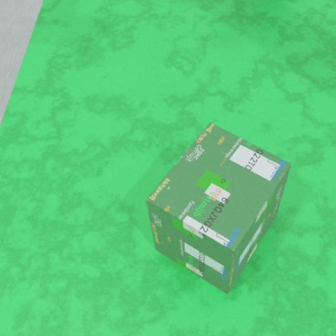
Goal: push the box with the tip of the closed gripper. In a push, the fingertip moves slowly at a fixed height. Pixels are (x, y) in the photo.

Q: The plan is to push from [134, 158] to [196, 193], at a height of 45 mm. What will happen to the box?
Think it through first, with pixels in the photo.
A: In the photo, it goes mostly right.
The center of mass is at [219, 209].
The push's line passes through the center of mass.
Pushing right, through the center of mass, slides it with almost no turn.
Answer: It slides along with almost no turn.
